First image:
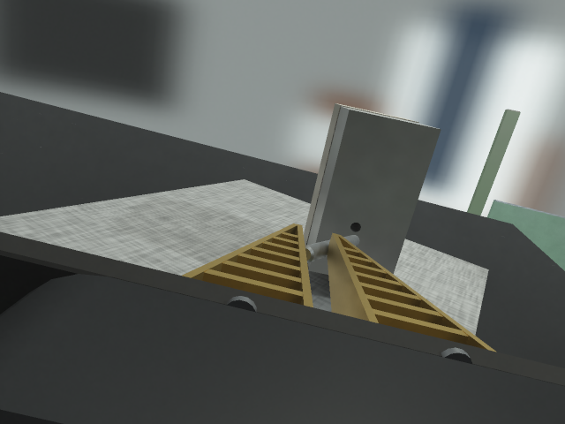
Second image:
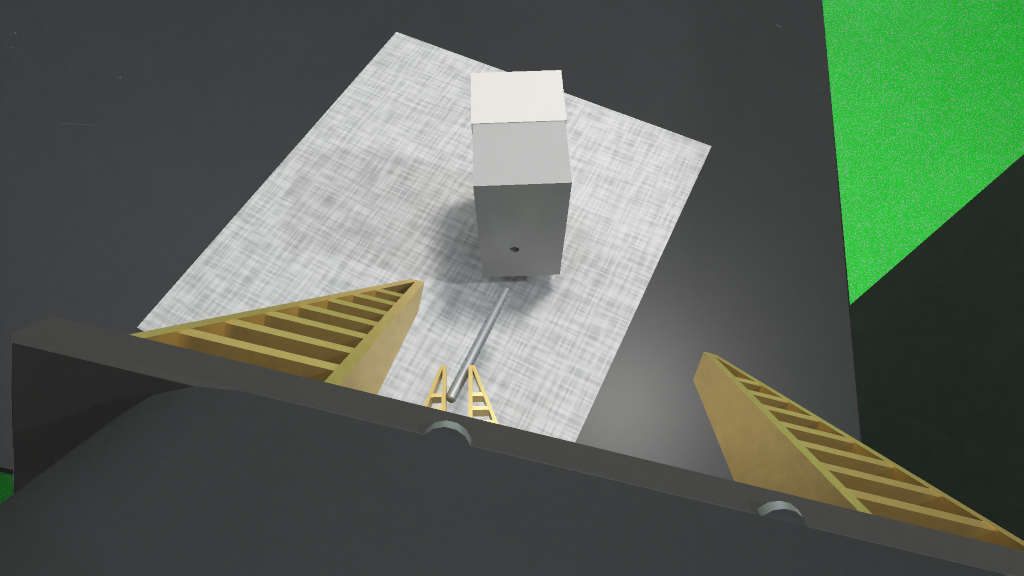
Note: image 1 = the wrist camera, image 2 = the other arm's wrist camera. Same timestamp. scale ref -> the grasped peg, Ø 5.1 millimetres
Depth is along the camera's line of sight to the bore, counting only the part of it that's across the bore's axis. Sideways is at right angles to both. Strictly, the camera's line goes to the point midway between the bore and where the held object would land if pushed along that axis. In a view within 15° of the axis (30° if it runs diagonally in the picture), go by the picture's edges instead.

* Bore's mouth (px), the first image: (355, 227)
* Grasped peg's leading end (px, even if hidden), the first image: (354, 240)
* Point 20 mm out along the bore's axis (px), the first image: (361, 241)
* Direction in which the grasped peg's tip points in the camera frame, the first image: [0.38, 0.01, 0.93]
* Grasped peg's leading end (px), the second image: (506, 289)
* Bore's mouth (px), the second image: (514, 249)
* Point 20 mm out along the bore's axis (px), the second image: (515, 282)
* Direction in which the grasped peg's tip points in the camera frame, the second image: [0.36, -0.71, 0.61]
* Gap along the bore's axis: 25 mm
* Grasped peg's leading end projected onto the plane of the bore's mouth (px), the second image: (505, 248)
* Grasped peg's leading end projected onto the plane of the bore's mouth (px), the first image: (347, 222)
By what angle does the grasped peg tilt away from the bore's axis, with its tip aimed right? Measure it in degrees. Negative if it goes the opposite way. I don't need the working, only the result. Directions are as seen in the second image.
23
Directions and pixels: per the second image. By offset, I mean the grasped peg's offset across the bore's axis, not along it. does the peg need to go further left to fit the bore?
no
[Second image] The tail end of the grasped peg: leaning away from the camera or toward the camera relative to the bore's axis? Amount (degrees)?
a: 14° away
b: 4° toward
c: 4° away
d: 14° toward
d
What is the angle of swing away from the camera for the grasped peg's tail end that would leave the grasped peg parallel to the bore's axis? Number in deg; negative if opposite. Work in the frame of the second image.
14
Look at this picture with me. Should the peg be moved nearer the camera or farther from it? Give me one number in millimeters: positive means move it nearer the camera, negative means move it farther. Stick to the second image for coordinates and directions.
-2 mm
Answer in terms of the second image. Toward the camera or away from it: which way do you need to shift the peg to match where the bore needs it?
Away
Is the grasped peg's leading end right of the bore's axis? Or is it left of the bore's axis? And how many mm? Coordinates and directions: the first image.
3 mm left
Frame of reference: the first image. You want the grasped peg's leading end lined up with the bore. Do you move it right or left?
Right
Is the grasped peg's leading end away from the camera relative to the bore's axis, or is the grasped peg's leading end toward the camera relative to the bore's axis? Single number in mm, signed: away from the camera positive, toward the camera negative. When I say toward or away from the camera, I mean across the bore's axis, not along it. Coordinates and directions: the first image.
-4
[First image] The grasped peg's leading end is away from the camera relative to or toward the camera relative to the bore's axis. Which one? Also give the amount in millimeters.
4 mm toward
